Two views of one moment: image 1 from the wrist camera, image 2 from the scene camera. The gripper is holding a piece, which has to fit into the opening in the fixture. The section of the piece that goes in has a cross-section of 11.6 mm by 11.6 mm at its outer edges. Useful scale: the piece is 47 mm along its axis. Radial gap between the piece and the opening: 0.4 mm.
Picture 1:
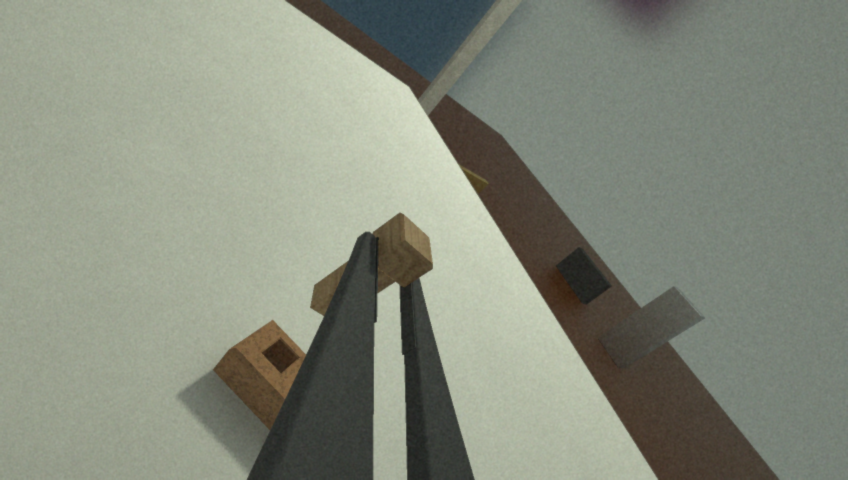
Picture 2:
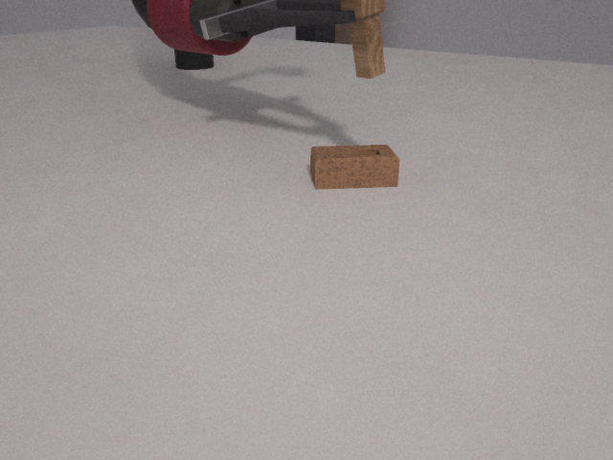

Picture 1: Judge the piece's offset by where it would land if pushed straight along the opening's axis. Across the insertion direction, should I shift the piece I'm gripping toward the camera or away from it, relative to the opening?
I should shift it away from the camera.
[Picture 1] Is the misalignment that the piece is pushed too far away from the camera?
No
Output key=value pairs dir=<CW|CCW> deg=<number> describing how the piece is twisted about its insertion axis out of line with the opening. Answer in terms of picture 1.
dir=CCW deg=33
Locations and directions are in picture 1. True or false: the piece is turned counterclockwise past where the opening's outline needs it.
True
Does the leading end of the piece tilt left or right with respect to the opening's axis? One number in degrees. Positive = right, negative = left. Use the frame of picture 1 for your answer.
-11
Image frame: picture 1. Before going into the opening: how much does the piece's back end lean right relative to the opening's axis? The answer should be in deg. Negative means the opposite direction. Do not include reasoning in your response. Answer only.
+11
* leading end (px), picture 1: (323, 303)
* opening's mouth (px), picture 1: (280, 355)
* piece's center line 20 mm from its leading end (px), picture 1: (361, 277)
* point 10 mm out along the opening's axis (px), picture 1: (292, 342)
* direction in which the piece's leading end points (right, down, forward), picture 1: [-0.77, 0.52, 0.36]
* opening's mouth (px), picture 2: (368, 151)
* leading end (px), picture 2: (370, 74)
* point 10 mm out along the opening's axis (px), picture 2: (369, 135)
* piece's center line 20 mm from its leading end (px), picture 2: (366, 38)
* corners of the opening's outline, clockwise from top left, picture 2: (356, 148), (376, 148), (381, 154), (360, 155)
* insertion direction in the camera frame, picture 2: [0.00, 0.90, 0.43]
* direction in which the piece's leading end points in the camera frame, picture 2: [0.18, 0.85, 0.49]
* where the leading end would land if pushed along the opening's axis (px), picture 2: (367, 148)
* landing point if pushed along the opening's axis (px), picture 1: (270, 362)
